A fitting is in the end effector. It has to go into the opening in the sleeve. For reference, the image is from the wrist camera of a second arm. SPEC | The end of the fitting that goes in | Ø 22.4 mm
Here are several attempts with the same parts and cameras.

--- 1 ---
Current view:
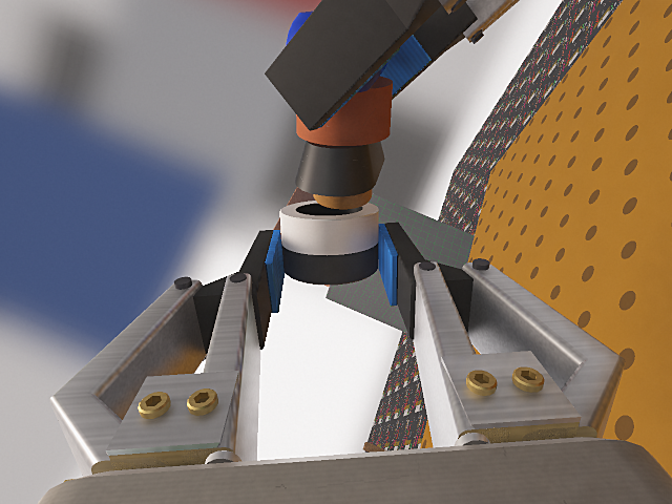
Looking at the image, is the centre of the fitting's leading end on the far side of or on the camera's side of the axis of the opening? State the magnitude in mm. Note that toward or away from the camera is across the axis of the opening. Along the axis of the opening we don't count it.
far side, 2.7 mm
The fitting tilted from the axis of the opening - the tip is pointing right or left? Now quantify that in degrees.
left, 1 degree
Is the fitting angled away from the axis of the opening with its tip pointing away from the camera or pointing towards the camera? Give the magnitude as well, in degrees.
away, 15 degrees
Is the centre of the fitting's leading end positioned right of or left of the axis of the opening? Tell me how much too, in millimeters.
right, 5.1 mm
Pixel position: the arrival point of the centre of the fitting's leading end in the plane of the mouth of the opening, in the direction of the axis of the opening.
(342, 206)

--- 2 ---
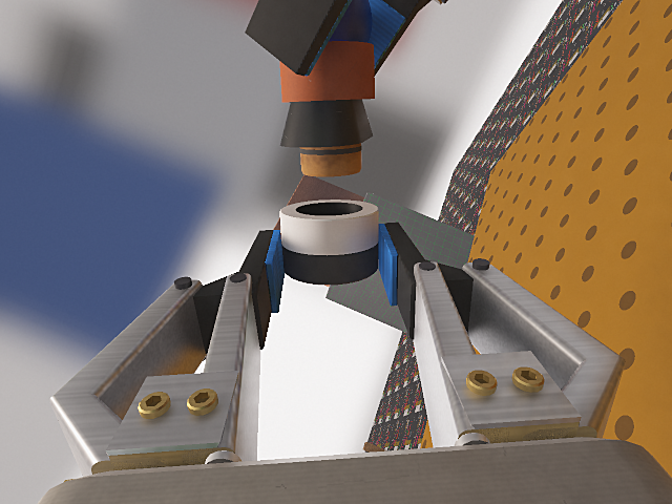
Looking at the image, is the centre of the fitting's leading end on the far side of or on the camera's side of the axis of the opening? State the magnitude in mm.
far side, 1.5 mm
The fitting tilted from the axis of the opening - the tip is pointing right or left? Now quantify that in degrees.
right, 1 degree
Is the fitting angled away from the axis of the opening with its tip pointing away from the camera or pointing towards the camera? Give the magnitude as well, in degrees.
away, 3 degrees
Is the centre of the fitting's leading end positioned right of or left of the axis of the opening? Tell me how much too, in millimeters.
right, 1.3 mm
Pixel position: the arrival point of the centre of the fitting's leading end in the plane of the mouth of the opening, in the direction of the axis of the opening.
(332, 207)

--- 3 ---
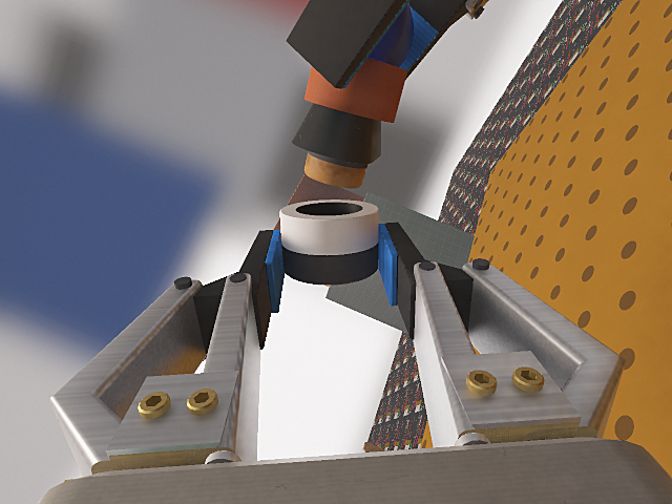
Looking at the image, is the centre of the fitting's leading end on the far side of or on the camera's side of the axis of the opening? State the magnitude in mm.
far side, 1.3 mm
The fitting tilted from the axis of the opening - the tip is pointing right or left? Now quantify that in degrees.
left, 15 degrees
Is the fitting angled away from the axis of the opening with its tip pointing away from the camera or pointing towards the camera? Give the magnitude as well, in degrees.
away, 5 degrees
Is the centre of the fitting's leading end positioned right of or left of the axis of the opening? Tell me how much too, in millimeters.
right, 1.6 mm
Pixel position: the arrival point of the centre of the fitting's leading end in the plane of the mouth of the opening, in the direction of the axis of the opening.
(333, 207)

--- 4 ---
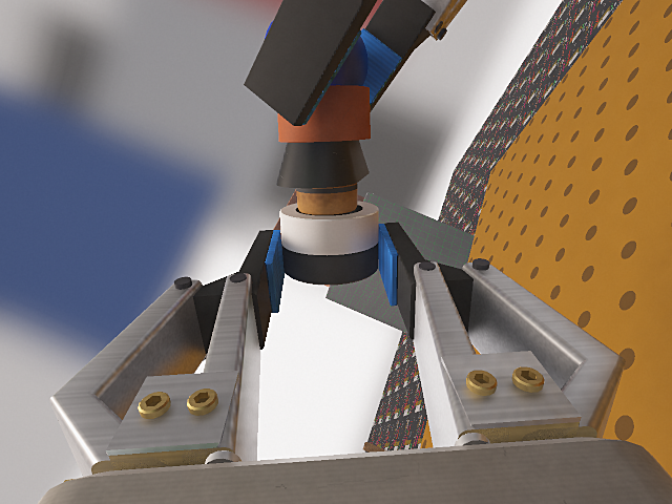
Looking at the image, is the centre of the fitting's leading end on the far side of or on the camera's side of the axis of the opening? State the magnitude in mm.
camera's side, 1.9 mm
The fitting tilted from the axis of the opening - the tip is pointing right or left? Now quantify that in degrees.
right, 1 degree
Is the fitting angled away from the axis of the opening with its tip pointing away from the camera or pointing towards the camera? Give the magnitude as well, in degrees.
0 degrees
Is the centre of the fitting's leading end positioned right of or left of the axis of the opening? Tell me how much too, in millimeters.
left, 0.6 mm
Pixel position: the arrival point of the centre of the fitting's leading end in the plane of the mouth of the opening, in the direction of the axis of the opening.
(327, 209)

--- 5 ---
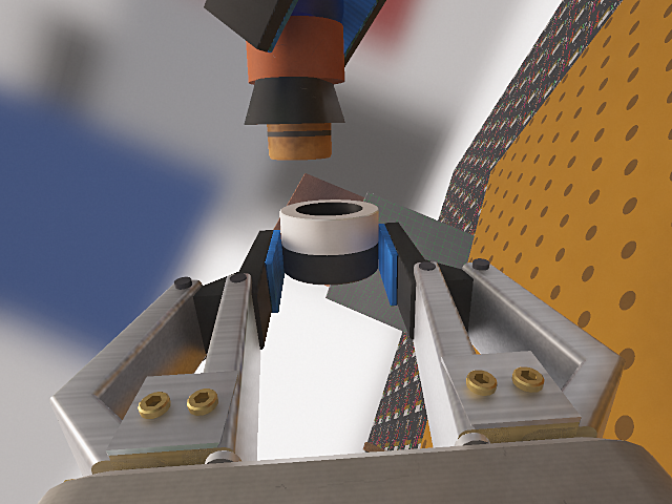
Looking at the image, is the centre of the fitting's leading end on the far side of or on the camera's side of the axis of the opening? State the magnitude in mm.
camera's side, 2.2 mm
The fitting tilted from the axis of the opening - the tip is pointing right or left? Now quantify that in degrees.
0 degrees
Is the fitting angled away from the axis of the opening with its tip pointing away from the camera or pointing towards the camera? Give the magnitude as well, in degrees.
0 degrees
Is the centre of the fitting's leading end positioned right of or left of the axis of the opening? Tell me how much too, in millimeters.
left, 9.8 mm
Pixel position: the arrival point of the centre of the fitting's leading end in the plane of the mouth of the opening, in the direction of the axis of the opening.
(303, 210)

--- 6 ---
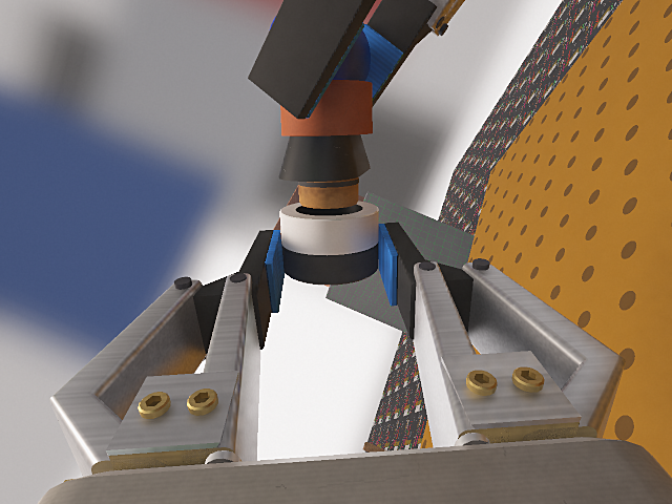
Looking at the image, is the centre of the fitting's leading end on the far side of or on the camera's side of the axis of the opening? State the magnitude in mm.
0.0 mm
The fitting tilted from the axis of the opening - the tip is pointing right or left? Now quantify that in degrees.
0 degrees
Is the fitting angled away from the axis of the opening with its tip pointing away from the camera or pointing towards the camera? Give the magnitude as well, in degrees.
0 degrees
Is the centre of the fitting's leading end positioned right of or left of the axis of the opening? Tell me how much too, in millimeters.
0.0 mm
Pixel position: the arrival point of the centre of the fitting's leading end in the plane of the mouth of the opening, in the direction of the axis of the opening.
(329, 208)

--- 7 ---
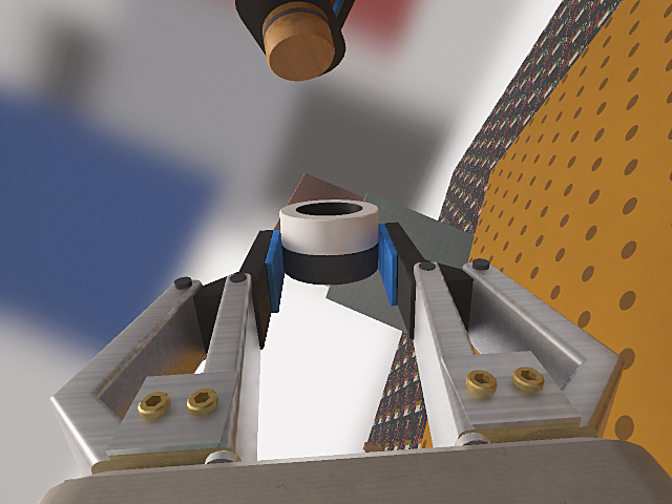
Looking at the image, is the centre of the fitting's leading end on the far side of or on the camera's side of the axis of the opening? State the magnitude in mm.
camera's side, 5.4 mm
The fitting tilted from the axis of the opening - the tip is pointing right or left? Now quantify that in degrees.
right, 8 degrees
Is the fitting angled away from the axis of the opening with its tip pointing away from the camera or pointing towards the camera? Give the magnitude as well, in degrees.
towards, 32 degrees
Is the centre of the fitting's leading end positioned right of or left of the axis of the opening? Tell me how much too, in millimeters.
left, 7.9 mm
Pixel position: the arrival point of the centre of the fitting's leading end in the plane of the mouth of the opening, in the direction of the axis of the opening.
(308, 212)

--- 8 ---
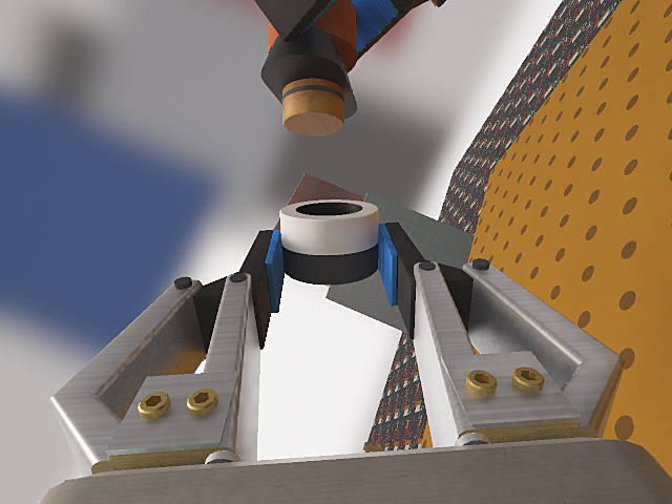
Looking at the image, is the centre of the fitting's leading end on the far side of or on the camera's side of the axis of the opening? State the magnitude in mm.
far side, 2.1 mm
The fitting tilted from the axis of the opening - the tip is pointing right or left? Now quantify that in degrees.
left, 1 degree
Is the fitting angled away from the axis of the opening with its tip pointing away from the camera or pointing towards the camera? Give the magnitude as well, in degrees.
towards, 23 degrees
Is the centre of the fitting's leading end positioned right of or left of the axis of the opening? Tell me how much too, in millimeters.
left, 4.8 mm
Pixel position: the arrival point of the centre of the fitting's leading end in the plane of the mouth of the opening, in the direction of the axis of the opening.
(316, 207)
